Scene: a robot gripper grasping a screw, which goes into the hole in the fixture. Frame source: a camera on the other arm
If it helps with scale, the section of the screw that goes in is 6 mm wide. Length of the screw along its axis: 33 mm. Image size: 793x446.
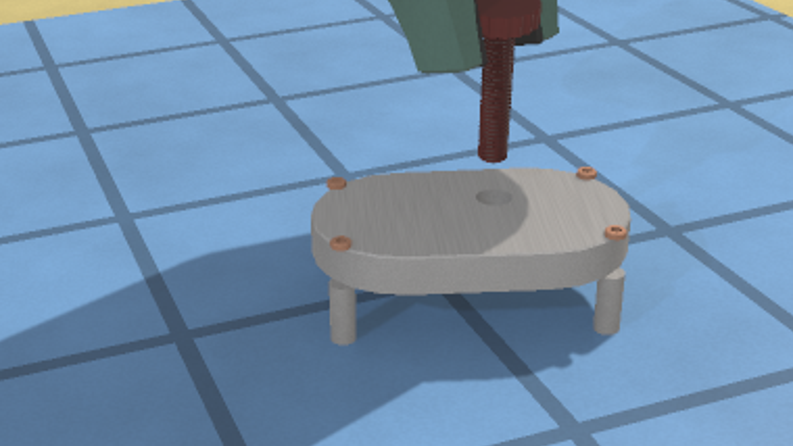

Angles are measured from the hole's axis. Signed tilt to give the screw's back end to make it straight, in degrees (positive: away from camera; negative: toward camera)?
+8°

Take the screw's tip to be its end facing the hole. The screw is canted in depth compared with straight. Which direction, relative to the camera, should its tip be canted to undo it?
Toward the camera

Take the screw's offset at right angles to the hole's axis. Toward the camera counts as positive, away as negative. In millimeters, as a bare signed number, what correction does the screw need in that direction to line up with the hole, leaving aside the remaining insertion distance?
3.2

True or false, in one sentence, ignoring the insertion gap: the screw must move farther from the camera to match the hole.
False, it must not move farther from the camera.
